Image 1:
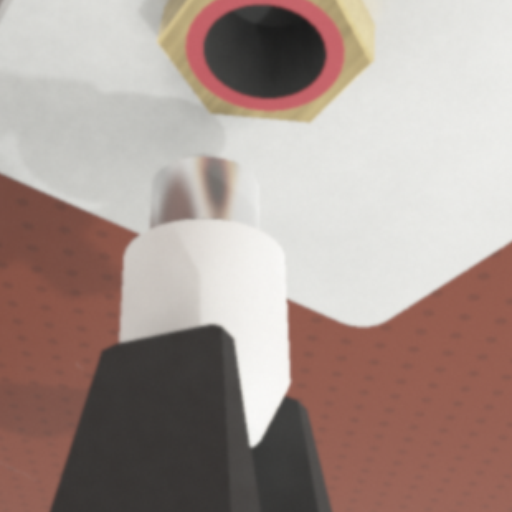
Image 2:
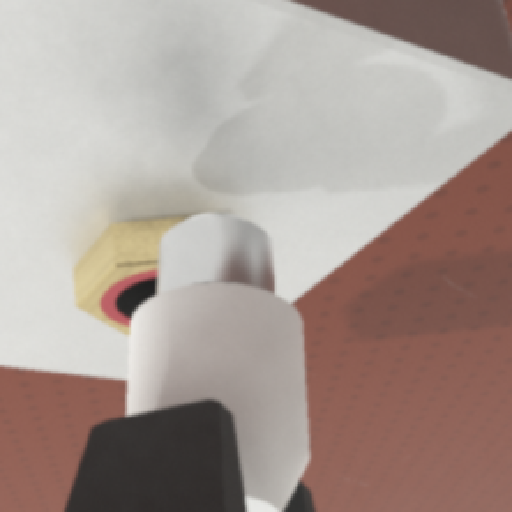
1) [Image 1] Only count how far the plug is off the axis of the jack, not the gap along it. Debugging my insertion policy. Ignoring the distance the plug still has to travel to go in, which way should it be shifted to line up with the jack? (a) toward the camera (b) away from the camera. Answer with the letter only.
a
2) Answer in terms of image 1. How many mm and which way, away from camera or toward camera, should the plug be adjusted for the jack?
21 mm toward the camera.
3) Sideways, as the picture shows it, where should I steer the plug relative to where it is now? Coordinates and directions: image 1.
Further right
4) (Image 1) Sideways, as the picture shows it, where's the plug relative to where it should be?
Too far left
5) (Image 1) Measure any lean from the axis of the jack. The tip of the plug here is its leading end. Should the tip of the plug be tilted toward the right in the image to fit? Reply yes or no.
yes
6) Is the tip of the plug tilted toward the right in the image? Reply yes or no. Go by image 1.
no
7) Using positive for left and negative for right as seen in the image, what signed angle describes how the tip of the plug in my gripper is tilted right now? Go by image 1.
7°
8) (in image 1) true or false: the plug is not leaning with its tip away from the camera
true
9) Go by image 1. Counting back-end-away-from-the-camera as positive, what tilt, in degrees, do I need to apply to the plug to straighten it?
-5 degrees
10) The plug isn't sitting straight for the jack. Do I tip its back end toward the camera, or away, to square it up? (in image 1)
Toward
